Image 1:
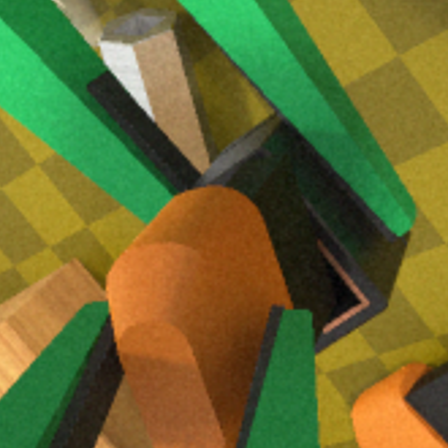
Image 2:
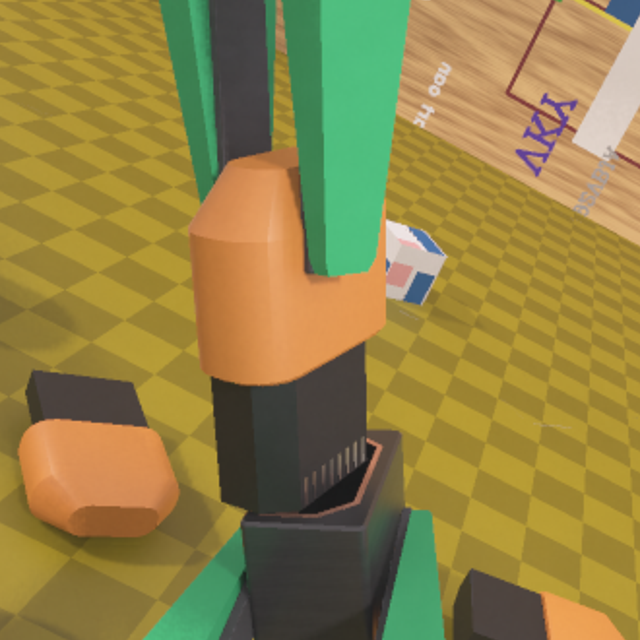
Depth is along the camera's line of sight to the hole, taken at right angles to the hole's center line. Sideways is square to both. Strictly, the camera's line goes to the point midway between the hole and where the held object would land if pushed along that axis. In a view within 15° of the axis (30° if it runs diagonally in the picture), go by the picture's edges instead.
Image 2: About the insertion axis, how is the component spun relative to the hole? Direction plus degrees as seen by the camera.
CW 21°

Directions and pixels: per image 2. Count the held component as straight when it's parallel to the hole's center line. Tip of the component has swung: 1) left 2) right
1

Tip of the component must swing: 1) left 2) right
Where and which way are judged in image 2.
2

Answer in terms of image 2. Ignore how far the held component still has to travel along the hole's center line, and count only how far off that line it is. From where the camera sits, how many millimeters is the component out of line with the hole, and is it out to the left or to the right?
3 mm, to the left

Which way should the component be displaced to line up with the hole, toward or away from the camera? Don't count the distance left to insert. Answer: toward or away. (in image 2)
away

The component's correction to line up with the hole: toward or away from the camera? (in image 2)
Away

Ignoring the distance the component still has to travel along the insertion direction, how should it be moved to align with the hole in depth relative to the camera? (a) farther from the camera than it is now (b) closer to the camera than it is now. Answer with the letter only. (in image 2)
a
